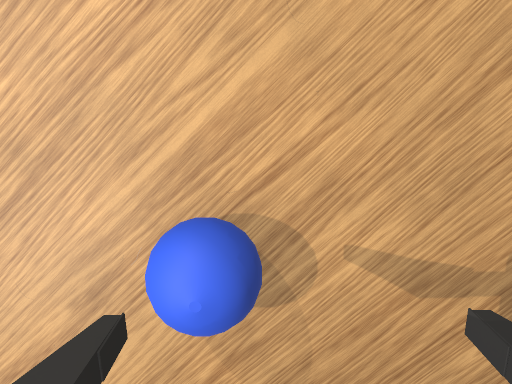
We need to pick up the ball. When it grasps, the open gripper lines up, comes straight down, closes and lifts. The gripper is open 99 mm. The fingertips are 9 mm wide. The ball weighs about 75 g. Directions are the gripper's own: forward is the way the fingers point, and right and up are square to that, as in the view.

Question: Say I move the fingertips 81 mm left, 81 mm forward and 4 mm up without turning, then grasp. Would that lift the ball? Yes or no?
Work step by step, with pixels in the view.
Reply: Open fingertips: [28, 223] and [218, 220]
Their height above the table: 32 mm
Way in: a finger hits the ball at [216, 235].
Answer: No

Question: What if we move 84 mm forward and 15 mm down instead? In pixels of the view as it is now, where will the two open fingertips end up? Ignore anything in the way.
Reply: [186, 252] and [370, 249]

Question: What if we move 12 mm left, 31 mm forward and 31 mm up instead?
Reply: [114, 196] and [391, 191]
